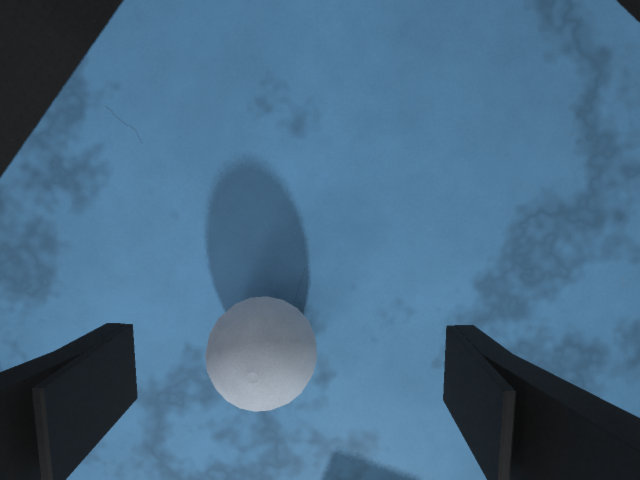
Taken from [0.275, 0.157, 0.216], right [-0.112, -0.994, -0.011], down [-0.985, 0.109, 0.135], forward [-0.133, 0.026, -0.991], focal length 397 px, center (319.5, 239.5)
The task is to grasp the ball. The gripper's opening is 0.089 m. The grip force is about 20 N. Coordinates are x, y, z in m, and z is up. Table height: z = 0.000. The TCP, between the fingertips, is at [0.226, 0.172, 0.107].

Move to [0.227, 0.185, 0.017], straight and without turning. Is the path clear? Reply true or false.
true
